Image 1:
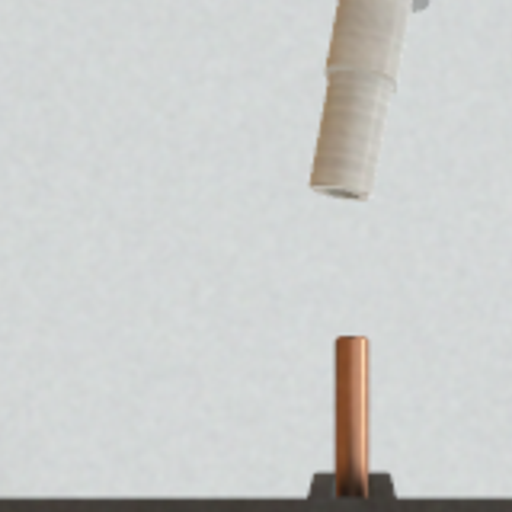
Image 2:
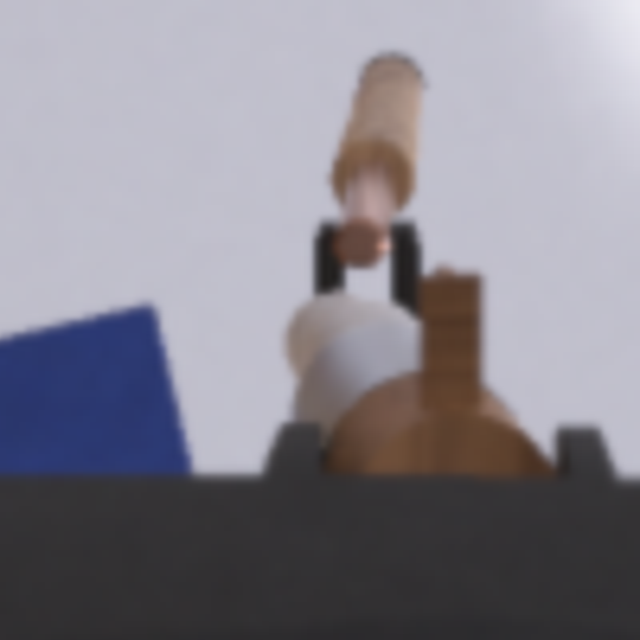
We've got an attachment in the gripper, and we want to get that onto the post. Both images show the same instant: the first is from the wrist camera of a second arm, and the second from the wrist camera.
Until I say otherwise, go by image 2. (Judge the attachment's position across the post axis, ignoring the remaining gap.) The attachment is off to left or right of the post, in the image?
Left
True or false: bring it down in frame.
False
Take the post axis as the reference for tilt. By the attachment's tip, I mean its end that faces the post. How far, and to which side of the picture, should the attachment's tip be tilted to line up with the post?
10° to the right
